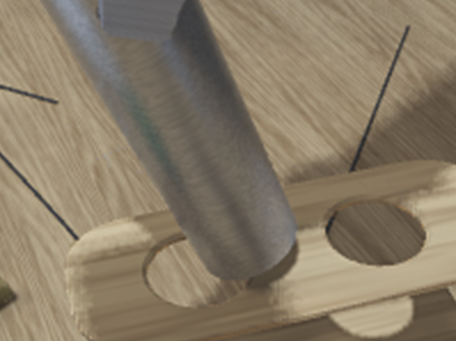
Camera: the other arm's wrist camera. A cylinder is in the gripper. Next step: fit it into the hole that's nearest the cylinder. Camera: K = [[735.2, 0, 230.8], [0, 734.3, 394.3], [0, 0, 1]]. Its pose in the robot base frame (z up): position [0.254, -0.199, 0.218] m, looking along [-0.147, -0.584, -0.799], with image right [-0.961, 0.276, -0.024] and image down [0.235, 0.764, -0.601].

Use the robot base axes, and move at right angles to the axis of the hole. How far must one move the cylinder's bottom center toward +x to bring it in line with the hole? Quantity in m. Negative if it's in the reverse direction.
0.0129
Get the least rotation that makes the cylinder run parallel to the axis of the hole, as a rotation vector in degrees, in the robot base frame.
[-2, -21, 0]
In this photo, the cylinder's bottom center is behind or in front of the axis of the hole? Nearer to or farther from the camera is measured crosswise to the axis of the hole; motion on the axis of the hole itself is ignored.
Behind
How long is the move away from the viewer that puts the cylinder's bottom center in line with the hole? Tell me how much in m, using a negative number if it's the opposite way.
-0.0025
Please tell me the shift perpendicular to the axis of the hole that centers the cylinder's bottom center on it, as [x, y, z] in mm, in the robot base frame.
[12.9, -0.7, 0.0]
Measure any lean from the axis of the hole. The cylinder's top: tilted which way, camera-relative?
Toward the camera.
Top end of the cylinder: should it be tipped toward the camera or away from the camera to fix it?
away
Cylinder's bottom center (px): (248, 240)
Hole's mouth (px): (198, 267)
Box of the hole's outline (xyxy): [146, 232, 250, 304]
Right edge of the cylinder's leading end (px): (297, 224)
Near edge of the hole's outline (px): (198, 304)
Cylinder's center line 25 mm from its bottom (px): (208, 163)
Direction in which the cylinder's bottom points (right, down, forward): [0.37, 0.51, 0.77]
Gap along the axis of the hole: 0.0059 m
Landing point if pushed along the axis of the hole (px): (248, 258)
